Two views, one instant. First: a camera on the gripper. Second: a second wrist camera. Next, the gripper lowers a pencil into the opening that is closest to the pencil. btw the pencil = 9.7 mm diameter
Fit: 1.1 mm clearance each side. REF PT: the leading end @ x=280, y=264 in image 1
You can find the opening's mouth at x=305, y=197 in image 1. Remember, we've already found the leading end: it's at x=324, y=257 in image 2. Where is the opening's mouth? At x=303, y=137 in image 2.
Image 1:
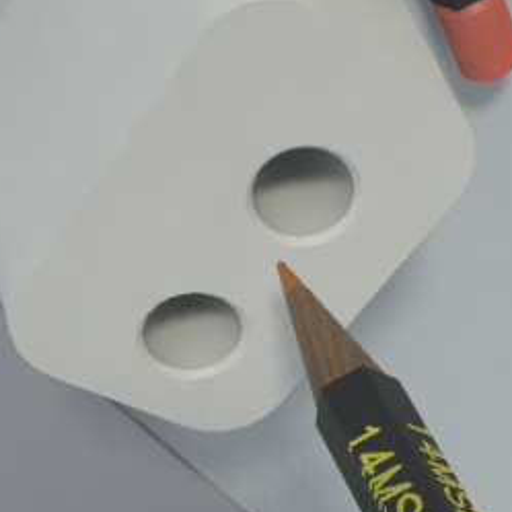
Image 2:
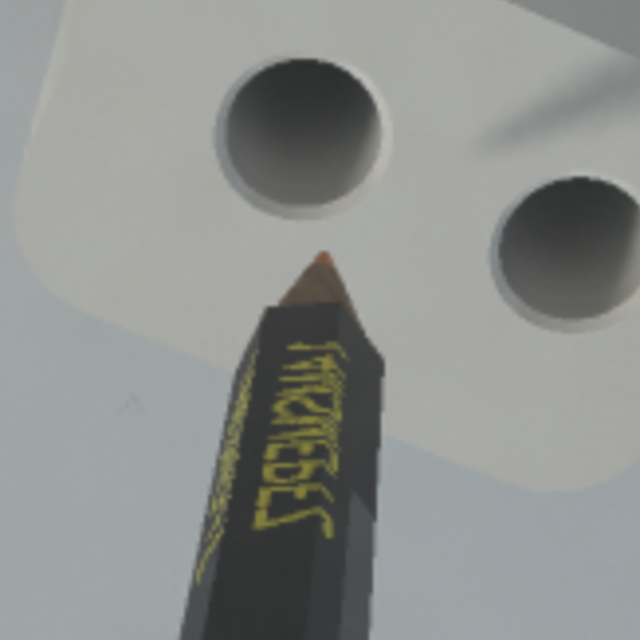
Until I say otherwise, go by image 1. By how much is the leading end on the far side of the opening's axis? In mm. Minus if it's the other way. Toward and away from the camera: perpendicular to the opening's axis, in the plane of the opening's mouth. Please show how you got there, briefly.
Image 1: leading end at x=280, y=264, opening at x=305, y=197
Image 2: leading end at x=324, y=257, opening at x=303, y=137
Let g be the gap along the axis, d the offset away from image 1's camera, and s the offset to the right in image 1
s ≈ -5.3 mm
In image 1 it looks 5.5 mm out along the axis: 0.61 g + 0.79 d + 0.02 s = 5.5
In image 2 it looks 8.7 mm out along the axis: 0.34 g - 0.46 d - 0.82 s = 8.7
Solving: g = 11.0 mm, d = -1.4 mm
=> -1.4
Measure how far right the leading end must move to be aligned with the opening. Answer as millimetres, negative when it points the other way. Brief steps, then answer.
Leading end at x=280, y=264, opening at x=305, y=197
Gap along the axis ≈ 10.8 mm
Pushed straight in, it lands at x=257, y=203
Its miss has a component of 46.9 px left
Scale that way ≈ 8.8 px/mm
Offset = 46.9 / 8.8 = 5.3 mm
=> 5.3
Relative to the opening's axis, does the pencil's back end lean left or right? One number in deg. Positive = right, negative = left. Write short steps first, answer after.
Leading end at x=280, y=264
30 mm back along its center line: x=382, y=447
If it were straight, that would be at x=353, y=459
The difference has a component of 31.2 px right
At about 10.15 px/mm, that's 31.2 / 10.15 = 3.1 mm
Its back end leans asin(3.1 / 30) = 6° that way, so its leading end points left
=> 6
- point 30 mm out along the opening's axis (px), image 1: x=377, y=375
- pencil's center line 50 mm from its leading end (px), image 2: x=287, y=533
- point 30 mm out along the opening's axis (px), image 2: x=303, y=296
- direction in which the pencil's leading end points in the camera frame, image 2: [0.07, -0.37, 0.92]
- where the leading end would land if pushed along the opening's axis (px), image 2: x=323, y=202
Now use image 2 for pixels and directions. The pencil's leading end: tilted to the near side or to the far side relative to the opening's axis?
far side
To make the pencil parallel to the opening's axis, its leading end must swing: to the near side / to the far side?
near side
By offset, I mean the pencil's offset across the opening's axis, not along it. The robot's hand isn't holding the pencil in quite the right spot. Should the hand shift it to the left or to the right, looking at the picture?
It should shift it to the left.
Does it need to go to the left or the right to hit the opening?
left
